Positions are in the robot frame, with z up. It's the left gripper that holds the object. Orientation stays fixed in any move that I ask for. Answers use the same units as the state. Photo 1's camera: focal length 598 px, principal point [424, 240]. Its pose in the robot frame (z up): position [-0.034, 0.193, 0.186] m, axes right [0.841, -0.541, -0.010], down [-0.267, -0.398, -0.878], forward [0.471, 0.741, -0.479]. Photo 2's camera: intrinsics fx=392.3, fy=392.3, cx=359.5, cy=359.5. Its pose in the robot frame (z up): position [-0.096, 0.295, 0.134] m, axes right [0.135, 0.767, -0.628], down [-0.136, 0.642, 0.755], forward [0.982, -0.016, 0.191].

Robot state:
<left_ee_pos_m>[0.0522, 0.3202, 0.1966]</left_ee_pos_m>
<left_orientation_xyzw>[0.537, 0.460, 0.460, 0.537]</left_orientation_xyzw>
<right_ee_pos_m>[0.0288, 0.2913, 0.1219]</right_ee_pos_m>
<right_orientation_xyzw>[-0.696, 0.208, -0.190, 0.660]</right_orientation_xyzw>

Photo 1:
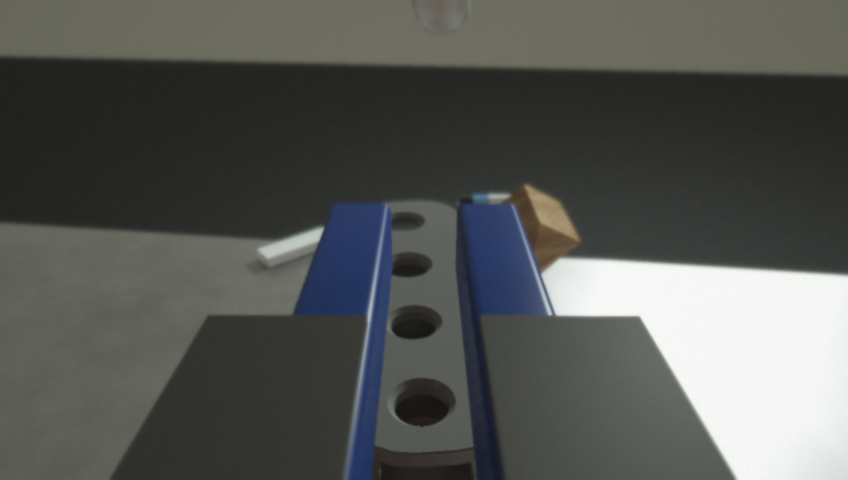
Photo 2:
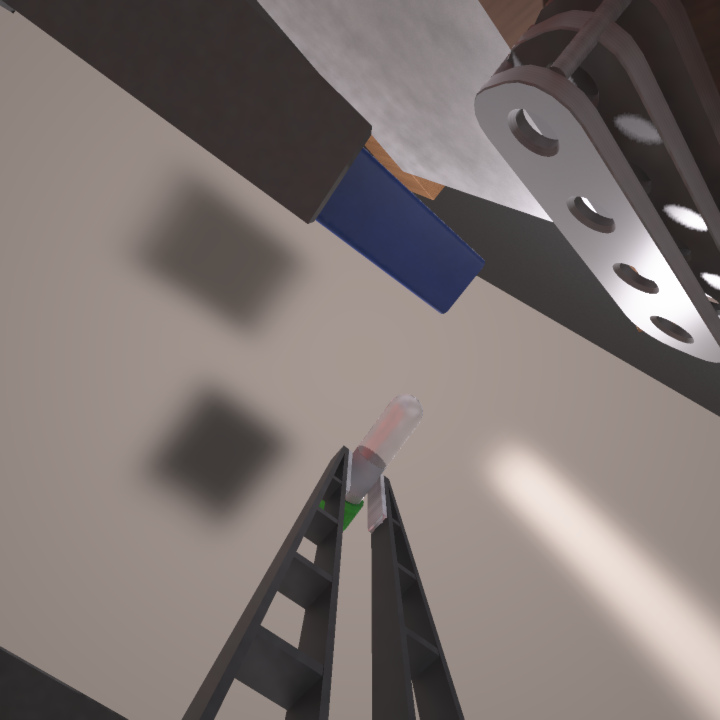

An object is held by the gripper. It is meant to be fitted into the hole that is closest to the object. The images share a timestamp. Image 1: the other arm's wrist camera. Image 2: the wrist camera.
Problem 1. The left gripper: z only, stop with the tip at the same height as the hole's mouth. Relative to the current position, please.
[0.0000, 0.0000, -0.0828]
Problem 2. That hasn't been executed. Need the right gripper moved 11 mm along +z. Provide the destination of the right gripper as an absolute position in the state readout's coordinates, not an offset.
[0.0288, 0.2913, 0.1329]
